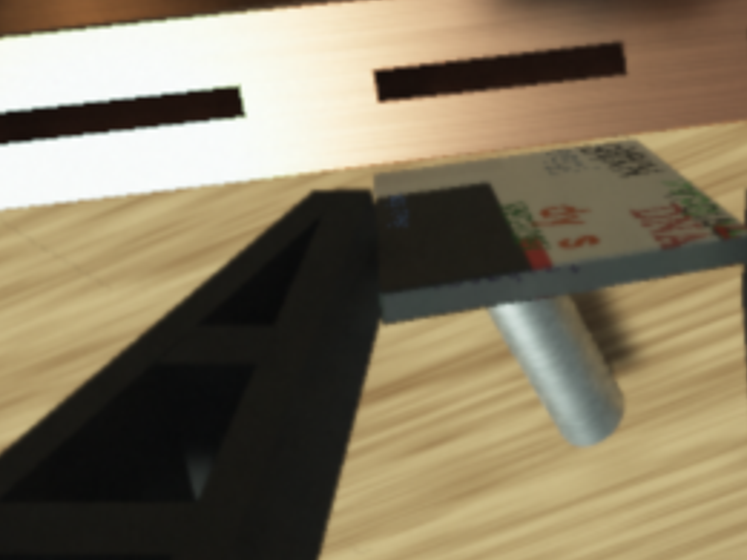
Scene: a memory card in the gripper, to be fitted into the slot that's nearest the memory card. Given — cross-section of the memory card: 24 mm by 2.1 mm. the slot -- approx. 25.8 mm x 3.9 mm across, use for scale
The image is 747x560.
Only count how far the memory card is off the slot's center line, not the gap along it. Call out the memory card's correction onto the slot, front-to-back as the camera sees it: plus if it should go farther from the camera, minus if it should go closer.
-3 mm

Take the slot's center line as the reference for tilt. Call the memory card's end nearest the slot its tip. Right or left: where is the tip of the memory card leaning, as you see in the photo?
left

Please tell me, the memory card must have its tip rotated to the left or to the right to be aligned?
To the right.

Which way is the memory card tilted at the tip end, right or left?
Left

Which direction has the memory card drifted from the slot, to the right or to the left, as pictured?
It has drifted to the right.

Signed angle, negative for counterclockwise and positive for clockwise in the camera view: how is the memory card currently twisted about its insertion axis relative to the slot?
3°

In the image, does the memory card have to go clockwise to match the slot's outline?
No.

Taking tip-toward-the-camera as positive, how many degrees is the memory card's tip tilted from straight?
-18 degrees

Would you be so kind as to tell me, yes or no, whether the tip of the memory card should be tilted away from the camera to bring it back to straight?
No

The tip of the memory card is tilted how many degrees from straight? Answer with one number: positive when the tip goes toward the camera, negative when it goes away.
-18°
